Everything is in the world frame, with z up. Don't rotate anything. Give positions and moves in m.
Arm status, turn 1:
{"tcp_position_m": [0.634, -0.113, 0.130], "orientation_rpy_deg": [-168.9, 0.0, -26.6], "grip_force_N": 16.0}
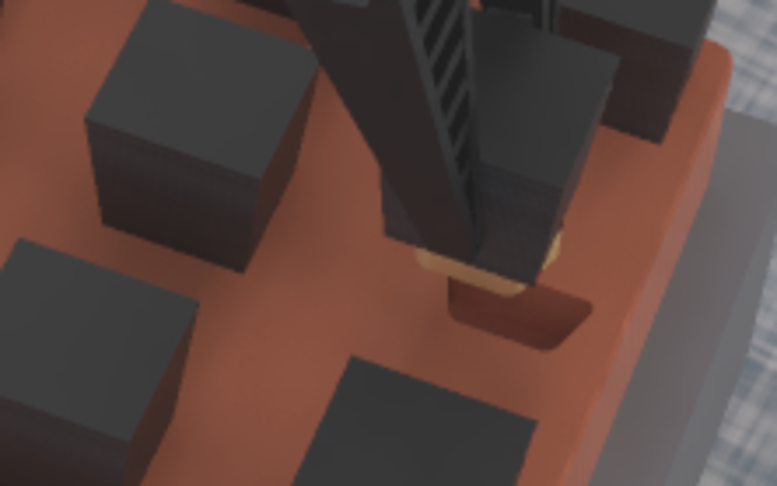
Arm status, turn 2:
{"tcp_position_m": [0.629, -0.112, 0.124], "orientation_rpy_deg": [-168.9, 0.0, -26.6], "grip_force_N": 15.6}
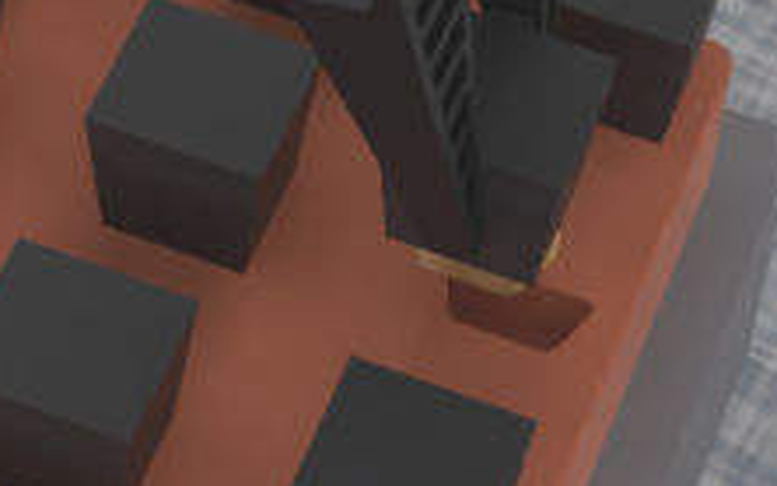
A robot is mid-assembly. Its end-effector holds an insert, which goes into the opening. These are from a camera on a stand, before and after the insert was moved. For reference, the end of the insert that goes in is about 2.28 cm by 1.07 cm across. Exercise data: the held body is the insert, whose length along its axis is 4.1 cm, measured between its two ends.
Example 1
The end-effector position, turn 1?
[0.634, -0.113, 0.130]
